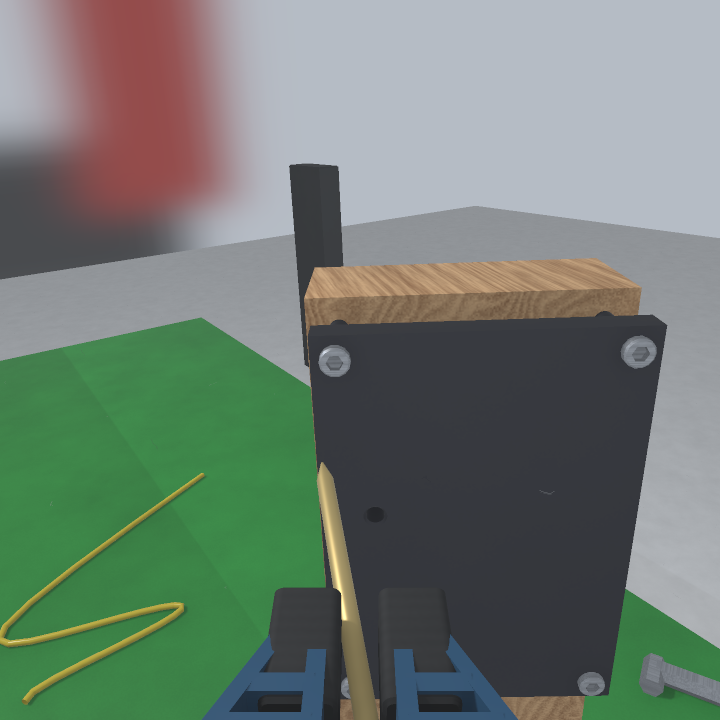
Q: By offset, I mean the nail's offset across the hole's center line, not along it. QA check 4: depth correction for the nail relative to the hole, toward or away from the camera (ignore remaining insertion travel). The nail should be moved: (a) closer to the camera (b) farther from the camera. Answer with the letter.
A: b

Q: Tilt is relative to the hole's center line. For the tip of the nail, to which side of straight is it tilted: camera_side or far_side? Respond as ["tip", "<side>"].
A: ["tip", "camera_side"]

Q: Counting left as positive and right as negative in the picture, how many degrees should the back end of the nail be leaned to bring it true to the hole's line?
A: 11°

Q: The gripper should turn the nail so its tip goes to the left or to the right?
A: So the tip goes to the right.

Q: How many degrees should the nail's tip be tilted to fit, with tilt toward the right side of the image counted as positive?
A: 11°

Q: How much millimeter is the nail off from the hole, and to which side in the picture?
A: 11.7 mm to the left
